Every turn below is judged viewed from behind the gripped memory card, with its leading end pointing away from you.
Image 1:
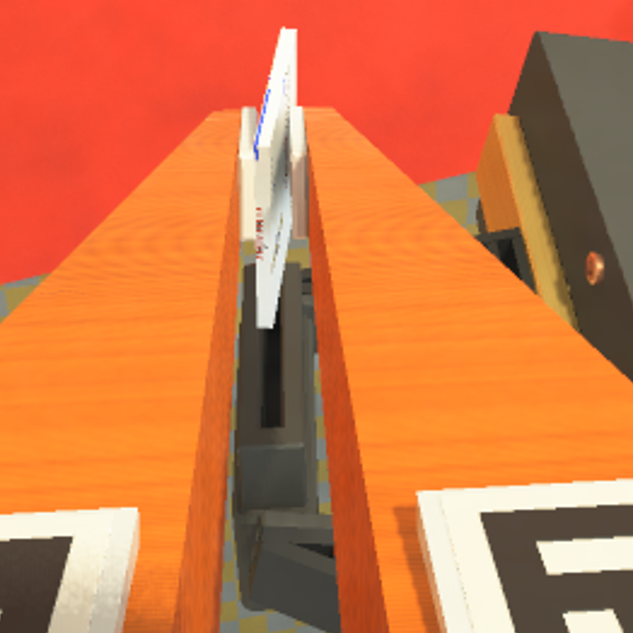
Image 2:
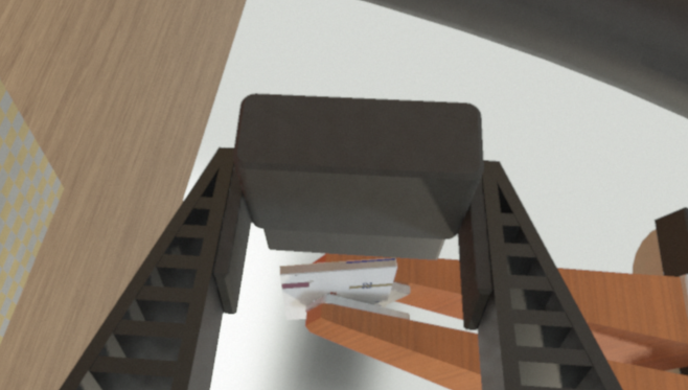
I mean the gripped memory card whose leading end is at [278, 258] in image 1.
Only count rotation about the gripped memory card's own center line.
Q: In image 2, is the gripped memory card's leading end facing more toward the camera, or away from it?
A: toward
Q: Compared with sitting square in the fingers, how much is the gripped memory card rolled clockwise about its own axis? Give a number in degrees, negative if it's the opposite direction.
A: 9.3
